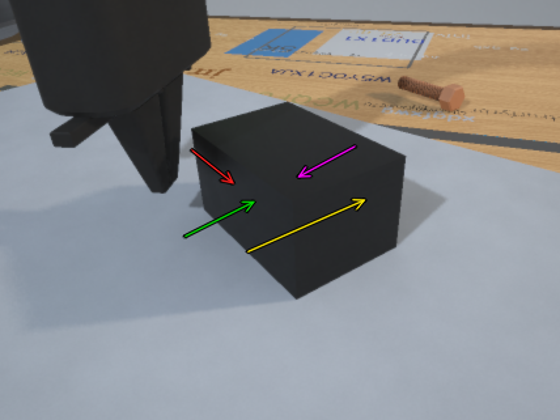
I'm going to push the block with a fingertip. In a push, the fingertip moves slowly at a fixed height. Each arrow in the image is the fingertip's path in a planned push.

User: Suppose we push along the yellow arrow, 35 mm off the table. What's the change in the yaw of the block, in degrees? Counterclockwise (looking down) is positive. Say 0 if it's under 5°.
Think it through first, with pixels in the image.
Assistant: The push goes from (247, 251) to (364, 200).
In the image, it goes mostly right.
The center of mass is at (291, 186). Projected to the push's height, it's at (290, 168).
The push's line passes below the center of mass.
Pushing right, below the center of mass, turns it counterclockwise.
Answer: 42
